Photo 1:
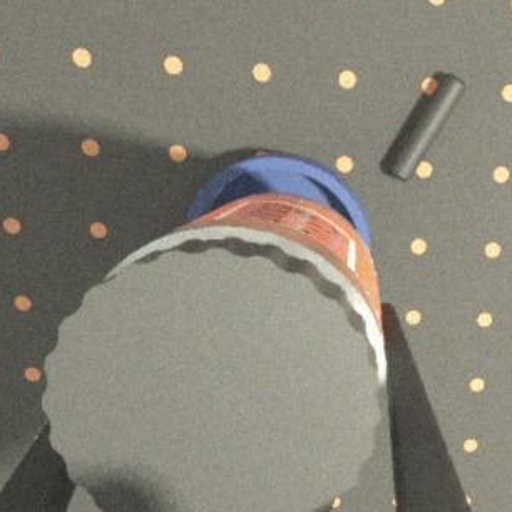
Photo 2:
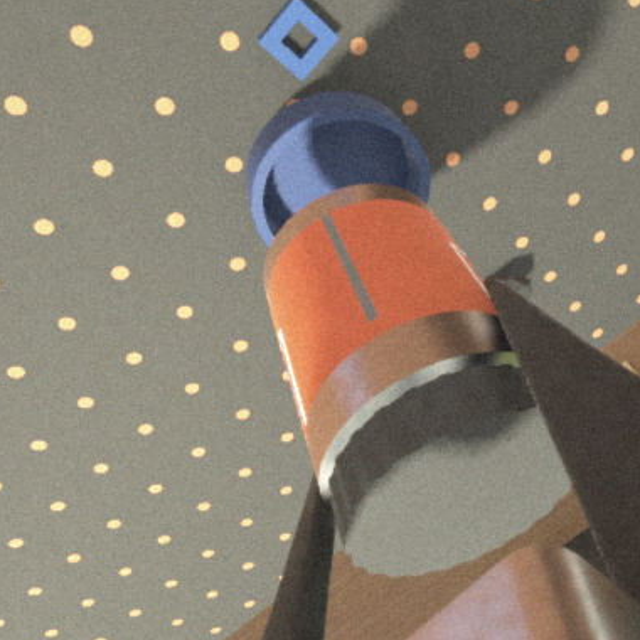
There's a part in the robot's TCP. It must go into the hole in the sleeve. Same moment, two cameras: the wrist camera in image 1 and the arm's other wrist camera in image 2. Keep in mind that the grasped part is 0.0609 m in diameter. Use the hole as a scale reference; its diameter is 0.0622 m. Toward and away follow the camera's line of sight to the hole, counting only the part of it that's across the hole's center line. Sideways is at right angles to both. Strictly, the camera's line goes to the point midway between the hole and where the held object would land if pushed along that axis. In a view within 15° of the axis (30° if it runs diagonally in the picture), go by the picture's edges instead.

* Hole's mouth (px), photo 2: (344, 197)
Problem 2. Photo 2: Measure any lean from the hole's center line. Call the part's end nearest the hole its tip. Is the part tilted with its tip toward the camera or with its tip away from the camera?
It's tilted 3° with its tip toward the camera.
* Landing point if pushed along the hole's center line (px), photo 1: (295, 255)
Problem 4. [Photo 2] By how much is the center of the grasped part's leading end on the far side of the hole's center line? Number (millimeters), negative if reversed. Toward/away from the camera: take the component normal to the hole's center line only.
0.4
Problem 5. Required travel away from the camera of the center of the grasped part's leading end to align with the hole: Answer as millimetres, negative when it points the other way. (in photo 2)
-0.4
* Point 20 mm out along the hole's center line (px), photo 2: (358, 223)
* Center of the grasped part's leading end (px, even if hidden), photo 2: (355, 262)
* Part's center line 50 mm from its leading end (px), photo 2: (408, 371)
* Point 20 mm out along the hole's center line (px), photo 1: (270, 264)
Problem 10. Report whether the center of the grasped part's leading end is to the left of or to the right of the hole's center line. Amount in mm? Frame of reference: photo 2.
Left, 6.7 mm
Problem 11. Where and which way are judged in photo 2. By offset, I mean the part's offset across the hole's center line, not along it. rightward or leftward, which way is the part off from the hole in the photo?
leftward
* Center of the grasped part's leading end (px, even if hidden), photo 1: (282, 286)
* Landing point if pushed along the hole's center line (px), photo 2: (329, 206)
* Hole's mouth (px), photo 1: (278, 250)
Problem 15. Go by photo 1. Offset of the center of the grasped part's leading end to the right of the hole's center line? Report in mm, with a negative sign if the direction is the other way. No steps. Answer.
6.6
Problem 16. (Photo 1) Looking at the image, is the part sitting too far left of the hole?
No
